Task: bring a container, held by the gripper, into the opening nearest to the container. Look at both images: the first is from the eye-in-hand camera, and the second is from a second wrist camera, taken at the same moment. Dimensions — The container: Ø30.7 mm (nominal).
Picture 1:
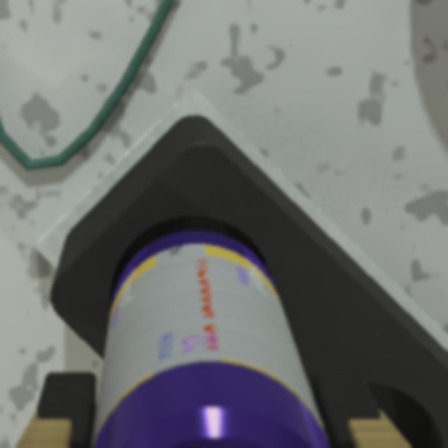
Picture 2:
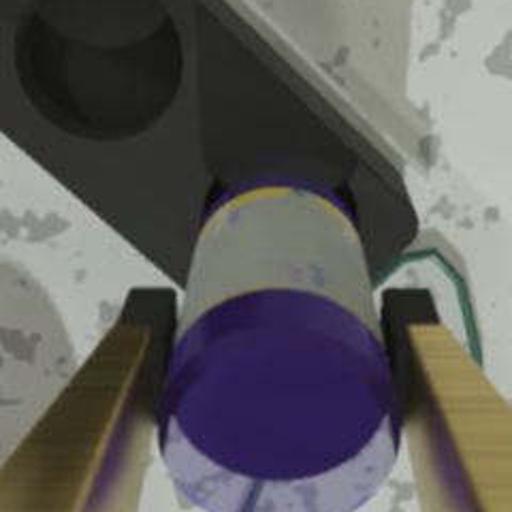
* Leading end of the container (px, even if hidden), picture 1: (195, 309)
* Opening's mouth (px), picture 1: (192, 296)
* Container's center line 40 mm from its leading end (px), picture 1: (207, 440)
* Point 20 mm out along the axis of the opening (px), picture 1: (198, 348)
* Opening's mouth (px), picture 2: (279, 225)
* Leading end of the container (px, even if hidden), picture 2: (278, 247)
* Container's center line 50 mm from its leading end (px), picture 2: (278, 393)
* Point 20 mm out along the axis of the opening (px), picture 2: (277, 265)
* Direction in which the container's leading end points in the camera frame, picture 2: [0.03, -0.36, 0.93]
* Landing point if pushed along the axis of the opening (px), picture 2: (279, 231)
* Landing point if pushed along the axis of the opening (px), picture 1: (192, 290)
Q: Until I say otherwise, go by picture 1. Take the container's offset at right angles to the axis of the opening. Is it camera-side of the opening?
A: Yes.
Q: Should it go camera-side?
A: No.
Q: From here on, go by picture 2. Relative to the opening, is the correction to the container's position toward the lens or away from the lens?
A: Toward the lens
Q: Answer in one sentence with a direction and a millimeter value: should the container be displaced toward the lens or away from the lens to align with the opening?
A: It should be displaced 1.3 mm toward the lens.
